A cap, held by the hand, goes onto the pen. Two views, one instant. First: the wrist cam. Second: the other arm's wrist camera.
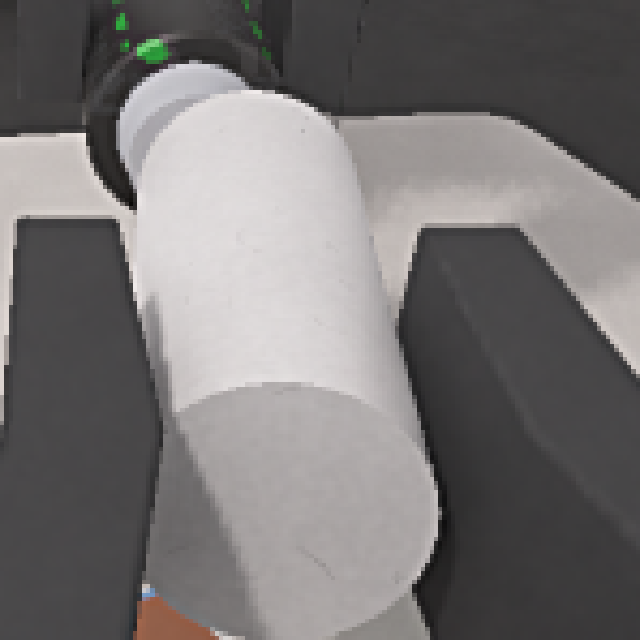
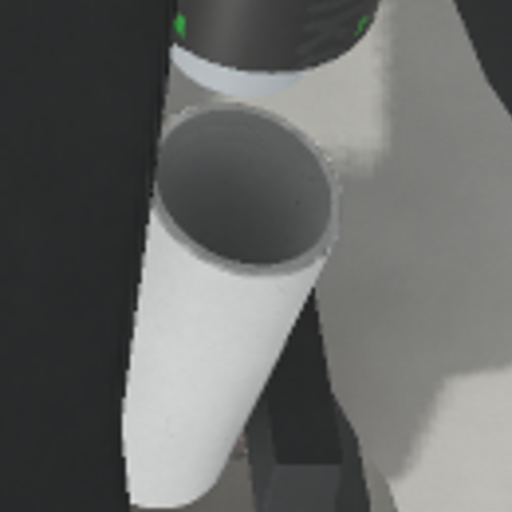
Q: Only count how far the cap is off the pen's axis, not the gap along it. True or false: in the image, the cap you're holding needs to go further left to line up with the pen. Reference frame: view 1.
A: True

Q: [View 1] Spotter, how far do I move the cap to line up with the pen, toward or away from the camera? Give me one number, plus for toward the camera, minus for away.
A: -3.0 mm

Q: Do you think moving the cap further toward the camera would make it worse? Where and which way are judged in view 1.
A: Yes

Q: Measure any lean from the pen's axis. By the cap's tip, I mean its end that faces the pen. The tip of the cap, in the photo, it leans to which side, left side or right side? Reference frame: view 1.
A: right

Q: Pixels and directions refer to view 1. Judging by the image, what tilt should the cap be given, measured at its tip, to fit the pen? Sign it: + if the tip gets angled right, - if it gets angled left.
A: -4°

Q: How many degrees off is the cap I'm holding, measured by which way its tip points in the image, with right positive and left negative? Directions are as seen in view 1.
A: 4°
